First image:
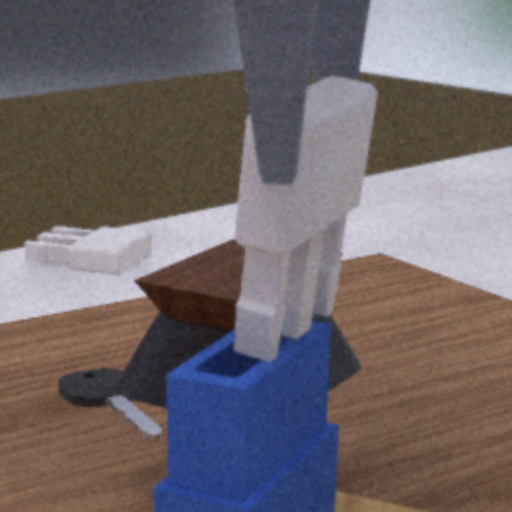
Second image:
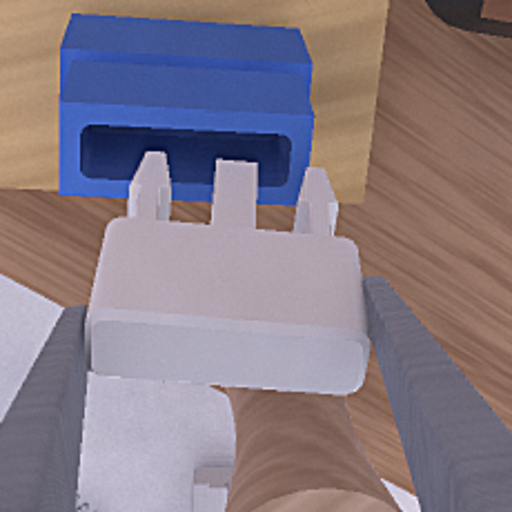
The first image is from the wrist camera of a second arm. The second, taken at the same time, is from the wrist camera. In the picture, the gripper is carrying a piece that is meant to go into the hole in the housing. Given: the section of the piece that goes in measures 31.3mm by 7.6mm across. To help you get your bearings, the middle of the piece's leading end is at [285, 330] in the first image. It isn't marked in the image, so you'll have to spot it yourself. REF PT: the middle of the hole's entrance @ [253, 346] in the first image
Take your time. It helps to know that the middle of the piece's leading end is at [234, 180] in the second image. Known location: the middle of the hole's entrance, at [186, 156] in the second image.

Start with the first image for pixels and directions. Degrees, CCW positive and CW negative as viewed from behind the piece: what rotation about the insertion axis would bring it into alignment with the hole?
2°

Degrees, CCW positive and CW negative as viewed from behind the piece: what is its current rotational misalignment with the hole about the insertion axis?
-2°

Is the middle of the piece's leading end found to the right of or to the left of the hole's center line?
Right

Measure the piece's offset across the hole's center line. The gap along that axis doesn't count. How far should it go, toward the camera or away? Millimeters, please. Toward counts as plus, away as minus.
+6 mm

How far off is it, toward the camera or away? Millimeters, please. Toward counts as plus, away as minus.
-6 mm

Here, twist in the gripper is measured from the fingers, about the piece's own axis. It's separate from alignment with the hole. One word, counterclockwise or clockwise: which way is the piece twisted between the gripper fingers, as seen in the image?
clockwise

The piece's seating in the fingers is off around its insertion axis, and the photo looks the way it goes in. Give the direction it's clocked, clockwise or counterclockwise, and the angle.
clockwise, 10°

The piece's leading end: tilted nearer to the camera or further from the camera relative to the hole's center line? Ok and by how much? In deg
Further, 6°

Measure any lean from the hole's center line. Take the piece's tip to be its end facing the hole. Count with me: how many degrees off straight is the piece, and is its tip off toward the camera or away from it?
6 degrees, away from the camera.

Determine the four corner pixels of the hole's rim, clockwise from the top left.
[191, 370], [267, 318], [309, 325], [236, 378]

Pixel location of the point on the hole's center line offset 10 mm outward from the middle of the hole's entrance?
[254, 295]

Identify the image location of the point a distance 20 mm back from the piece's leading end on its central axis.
[298, 231]

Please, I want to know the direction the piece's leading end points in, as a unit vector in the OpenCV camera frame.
[-0.09, 0.85, 0.52]

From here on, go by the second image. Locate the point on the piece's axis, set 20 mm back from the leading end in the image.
[231, 250]

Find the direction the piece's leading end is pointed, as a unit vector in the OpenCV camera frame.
[-0.03, -0.52, 0.85]

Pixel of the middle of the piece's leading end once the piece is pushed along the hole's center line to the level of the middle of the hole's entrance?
[233, 177]

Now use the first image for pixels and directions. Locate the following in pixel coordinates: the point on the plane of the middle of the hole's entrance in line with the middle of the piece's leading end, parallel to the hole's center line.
[284, 337]

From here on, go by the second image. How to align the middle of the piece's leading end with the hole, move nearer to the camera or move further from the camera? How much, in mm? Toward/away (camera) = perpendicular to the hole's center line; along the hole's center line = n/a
Nearer, 4 mm

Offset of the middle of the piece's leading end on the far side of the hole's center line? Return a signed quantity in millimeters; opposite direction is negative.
4
